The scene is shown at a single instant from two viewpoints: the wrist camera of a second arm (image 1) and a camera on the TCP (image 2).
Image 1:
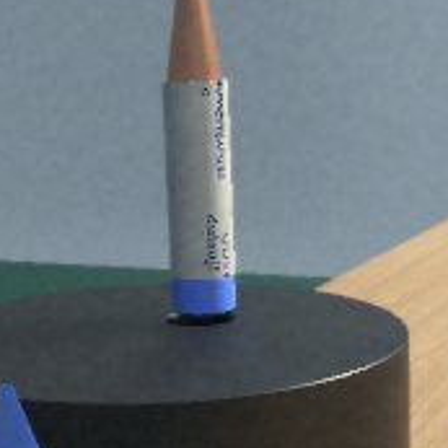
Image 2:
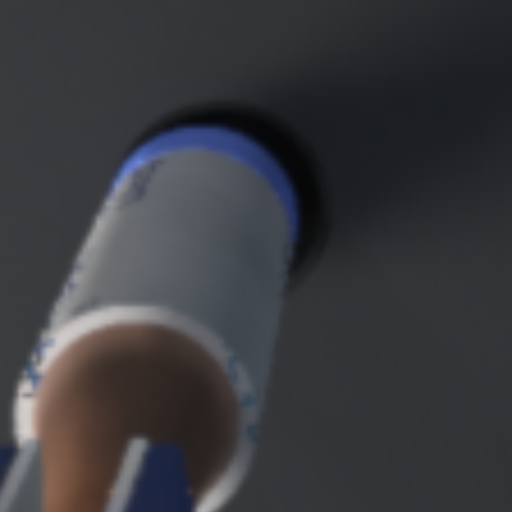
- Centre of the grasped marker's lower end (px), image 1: (203, 311)
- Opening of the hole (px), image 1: (198, 318)
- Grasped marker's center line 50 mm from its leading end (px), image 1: (195, 115)
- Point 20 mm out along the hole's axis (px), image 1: (195, 241)
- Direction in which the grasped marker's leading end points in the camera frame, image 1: [0.06, 0.98, 0.18]
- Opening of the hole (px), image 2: (222, 209)
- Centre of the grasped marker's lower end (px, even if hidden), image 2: (203, 216)
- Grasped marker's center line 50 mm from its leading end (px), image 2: (148, 384)
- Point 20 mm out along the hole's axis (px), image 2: (203, 264)
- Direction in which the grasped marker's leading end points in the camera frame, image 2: [-0.02, -0.24, 0.97]
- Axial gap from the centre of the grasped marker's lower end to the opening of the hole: 1.7 mm
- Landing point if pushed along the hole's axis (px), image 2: (205, 211)
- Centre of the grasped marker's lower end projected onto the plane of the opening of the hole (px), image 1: (204, 317)
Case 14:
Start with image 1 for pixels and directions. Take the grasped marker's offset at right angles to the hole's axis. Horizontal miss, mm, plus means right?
1.5 mm
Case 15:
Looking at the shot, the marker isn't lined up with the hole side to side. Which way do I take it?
Left
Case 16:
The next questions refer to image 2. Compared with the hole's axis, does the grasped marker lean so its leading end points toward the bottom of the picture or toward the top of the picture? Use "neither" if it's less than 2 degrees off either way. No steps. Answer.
neither
